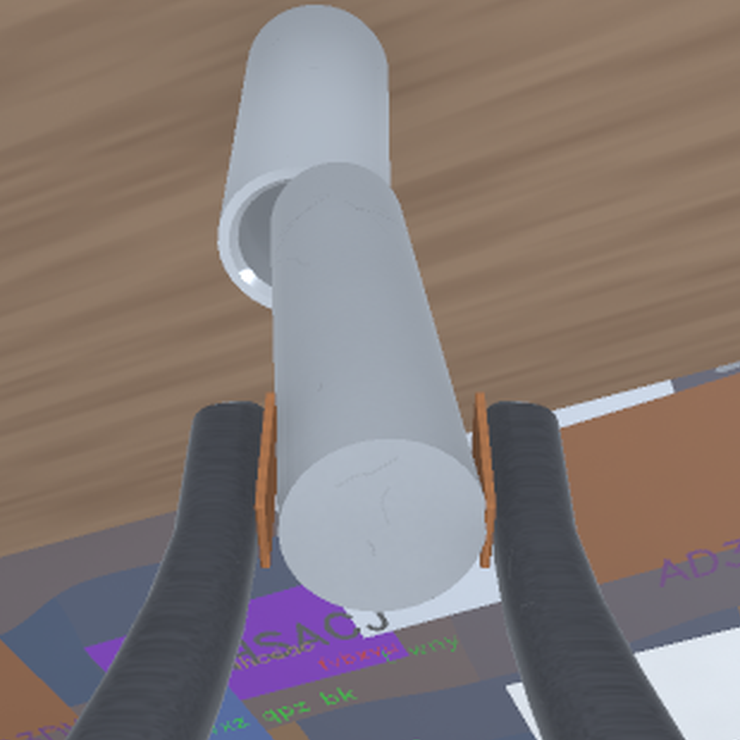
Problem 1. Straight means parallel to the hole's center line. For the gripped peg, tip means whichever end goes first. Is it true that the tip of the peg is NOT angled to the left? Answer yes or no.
no

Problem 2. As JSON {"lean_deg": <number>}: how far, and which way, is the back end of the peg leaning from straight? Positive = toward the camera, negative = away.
{"lean_deg": 12}

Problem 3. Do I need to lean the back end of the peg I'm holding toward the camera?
No.

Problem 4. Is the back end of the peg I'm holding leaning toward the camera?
Yes.

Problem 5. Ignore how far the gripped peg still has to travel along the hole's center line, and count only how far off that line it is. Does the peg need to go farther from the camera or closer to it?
Farther from the camera, by 5 mm.

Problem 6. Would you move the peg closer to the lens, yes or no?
No

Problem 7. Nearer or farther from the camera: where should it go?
farther

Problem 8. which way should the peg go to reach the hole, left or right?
left
